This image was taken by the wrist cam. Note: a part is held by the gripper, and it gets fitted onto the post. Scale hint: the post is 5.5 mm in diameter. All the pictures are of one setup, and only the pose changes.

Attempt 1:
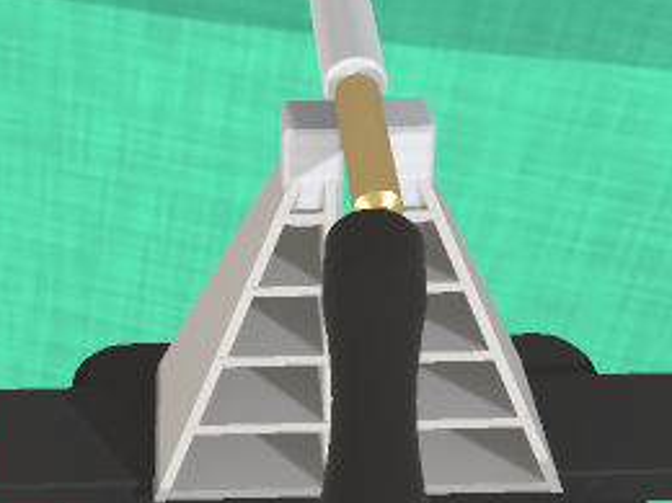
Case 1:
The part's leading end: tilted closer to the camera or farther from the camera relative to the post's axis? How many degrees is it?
farther, 3 deg
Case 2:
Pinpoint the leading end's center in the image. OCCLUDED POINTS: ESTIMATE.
(374, 246)

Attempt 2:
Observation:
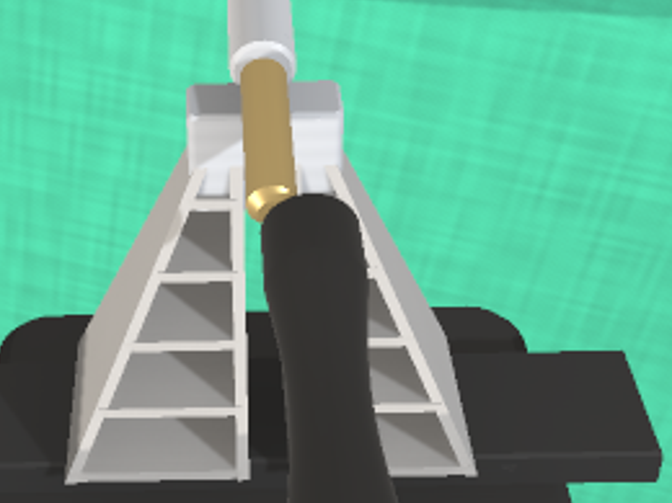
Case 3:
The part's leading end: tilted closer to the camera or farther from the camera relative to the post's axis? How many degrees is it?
farther, 3 deg
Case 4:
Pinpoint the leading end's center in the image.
(309, 230)

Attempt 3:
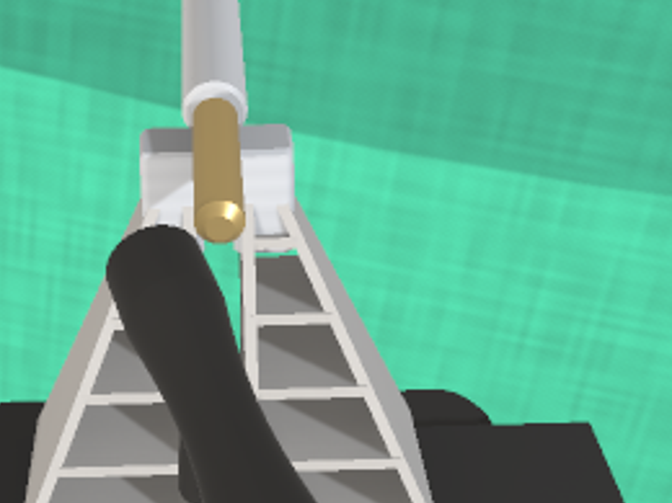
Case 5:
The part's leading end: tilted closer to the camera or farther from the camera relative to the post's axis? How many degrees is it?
closer, 2 deg
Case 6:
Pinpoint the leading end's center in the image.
(153, 264)

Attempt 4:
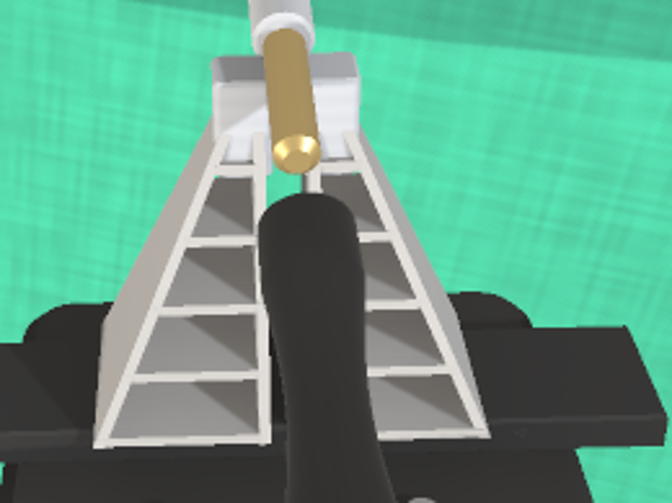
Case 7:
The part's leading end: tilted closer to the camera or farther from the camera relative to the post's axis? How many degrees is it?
0 deg
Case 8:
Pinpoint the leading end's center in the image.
(306, 229)

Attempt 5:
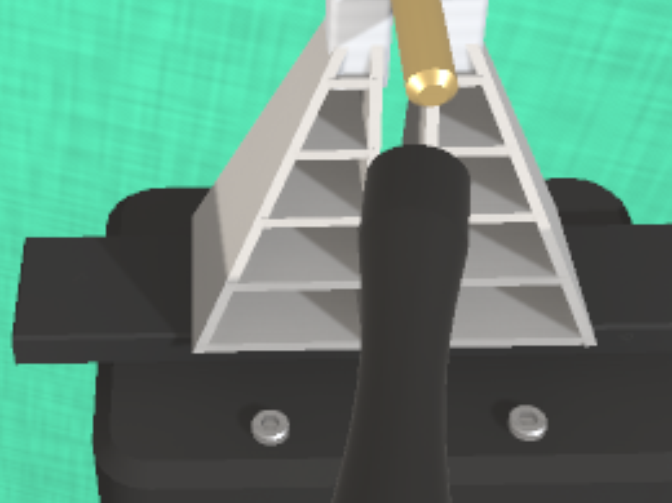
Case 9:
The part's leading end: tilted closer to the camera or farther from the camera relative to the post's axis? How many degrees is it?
farther, 3 deg
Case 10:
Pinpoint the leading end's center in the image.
(418, 179)

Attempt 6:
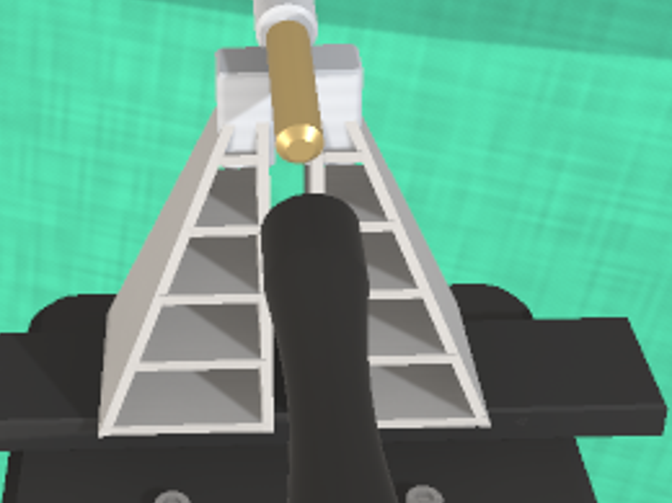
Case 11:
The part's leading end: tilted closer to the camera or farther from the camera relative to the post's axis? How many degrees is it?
0 deg
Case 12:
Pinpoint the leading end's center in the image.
(309, 230)

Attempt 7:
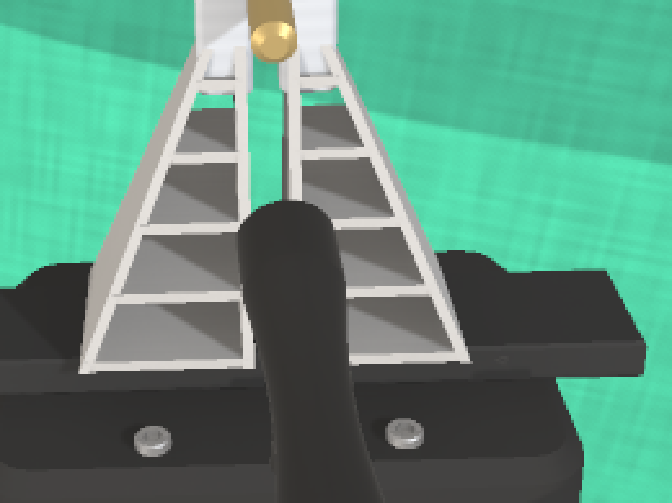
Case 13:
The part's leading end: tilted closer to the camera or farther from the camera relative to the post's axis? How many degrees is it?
closer, 5 deg
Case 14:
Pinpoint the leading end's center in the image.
(285, 237)

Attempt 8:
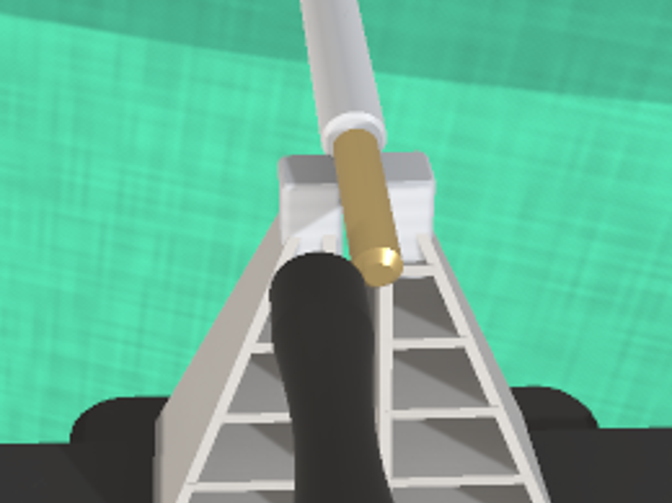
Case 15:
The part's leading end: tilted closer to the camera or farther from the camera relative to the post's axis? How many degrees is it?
farther, 7 deg
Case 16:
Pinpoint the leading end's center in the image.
(317, 291)
